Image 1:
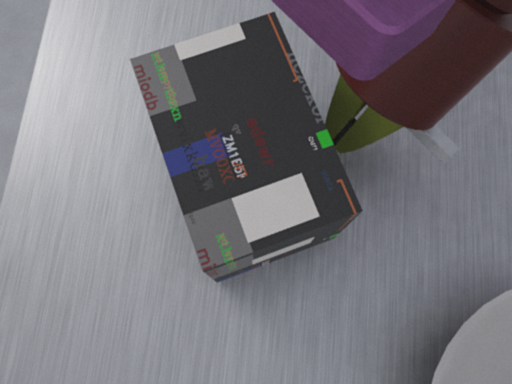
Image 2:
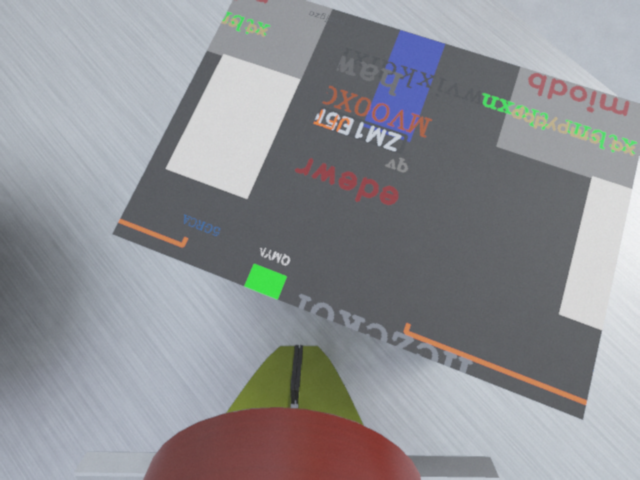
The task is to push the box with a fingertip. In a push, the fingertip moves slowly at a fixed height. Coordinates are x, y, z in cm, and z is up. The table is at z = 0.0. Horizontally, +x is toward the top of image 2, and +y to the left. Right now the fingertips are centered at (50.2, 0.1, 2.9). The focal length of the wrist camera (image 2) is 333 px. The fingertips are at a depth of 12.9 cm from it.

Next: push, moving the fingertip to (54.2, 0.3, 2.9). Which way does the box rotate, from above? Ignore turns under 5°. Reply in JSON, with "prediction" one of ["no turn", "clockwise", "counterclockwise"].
{"prediction": "clockwise"}
